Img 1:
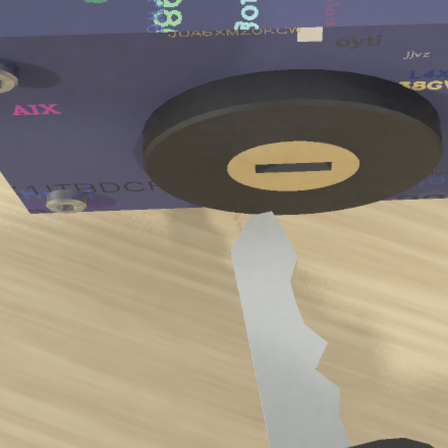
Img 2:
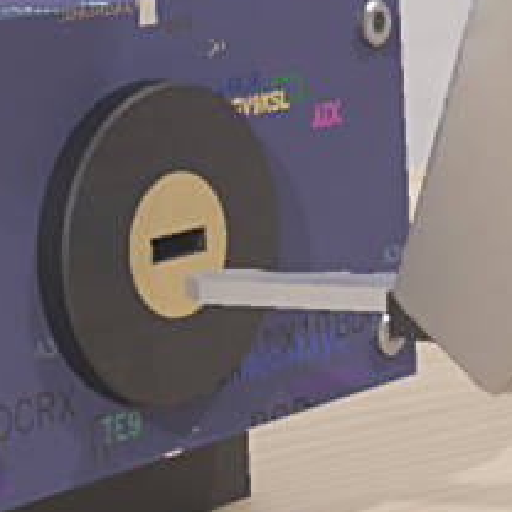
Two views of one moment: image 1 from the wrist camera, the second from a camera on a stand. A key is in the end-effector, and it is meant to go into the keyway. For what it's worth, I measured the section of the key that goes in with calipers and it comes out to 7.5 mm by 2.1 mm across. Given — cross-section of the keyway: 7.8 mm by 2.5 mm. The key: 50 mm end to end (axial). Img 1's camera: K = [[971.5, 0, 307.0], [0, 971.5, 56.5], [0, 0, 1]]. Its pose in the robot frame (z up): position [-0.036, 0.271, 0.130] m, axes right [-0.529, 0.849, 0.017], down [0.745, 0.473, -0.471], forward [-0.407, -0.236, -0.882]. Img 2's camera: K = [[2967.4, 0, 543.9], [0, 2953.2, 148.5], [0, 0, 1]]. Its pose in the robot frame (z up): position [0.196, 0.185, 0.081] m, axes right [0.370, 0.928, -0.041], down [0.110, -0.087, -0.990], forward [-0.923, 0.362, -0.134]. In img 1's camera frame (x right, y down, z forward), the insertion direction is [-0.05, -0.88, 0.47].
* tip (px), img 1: [261, 216]
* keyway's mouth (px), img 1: [293, 167]
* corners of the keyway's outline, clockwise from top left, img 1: [254, 164], [332, 161], [331, 170], [255, 173]
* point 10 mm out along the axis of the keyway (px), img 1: [297, 263]
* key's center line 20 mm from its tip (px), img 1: [306, 419]
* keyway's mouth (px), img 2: [178, 244]
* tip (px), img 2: [190, 283]
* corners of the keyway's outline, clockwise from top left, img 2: [149, 238], [205, 225], [206, 251], [151, 265]
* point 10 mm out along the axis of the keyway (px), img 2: [263, 251]
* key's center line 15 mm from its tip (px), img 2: [338, 289]
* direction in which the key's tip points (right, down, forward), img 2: [-0.92, -0.02, 0.39]
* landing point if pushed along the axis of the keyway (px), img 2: [155, 280]
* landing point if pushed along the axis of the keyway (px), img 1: [260, 178]
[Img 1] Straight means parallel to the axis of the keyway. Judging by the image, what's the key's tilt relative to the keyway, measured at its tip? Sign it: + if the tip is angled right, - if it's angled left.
-11°
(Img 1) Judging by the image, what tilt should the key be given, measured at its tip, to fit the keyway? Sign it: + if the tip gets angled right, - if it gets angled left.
11°
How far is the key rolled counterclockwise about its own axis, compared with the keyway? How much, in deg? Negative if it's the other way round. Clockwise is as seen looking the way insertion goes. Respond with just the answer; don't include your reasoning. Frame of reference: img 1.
-1
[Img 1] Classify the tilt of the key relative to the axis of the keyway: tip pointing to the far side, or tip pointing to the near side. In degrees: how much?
0 deg
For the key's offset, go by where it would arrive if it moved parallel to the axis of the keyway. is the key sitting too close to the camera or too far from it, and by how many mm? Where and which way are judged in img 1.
too far from the camera, 3 mm
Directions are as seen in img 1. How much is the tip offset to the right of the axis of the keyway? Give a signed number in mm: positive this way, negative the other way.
-3
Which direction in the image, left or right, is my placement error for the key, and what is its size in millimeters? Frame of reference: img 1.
Left, 3 mm
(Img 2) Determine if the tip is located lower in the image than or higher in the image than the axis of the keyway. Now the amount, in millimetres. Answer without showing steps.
lower, 3 mm
